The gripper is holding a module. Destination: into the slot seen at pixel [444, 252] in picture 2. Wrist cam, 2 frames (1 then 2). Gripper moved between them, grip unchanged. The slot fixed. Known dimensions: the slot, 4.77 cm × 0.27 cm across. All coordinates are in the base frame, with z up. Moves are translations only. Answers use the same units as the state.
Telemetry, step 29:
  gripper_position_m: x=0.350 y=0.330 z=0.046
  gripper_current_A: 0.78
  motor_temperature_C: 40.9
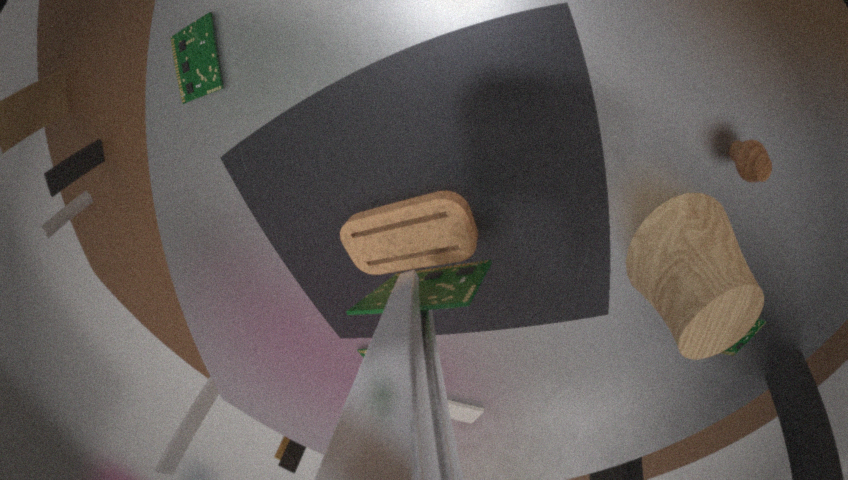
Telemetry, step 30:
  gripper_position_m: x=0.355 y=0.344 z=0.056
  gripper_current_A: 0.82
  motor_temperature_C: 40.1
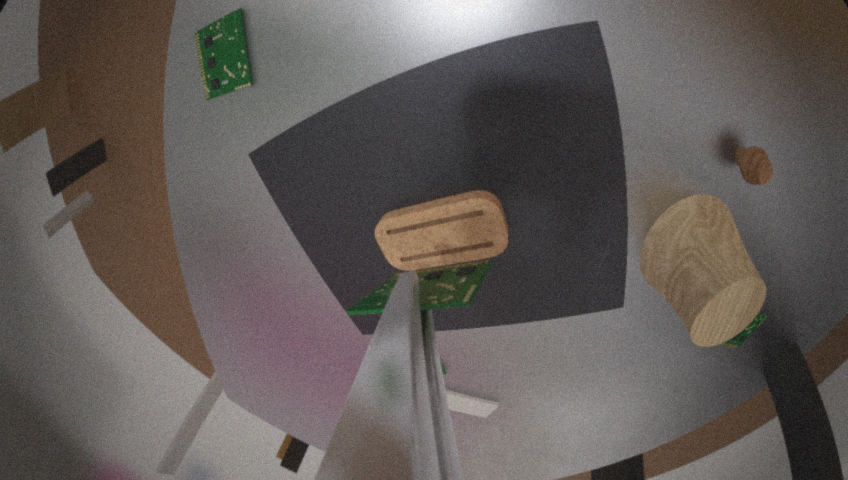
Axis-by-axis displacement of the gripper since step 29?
x=0.005 y=0.014 z=0.010
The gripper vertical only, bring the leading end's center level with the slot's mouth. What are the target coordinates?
x=0.355 y=0.344 z=0.045
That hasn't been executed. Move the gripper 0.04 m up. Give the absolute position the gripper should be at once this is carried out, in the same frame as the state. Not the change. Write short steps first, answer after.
Now at x=0.355 y=0.344 z=0.056
Move by x=0.000 y=0.000 z=0.040
x: 0.355 + 0.000 = 0.355
y: 0.344 + 0.000 = 0.344
z: 0.056 + 0.040 = 0.096
=> x=0.355 y=0.344 z=0.096
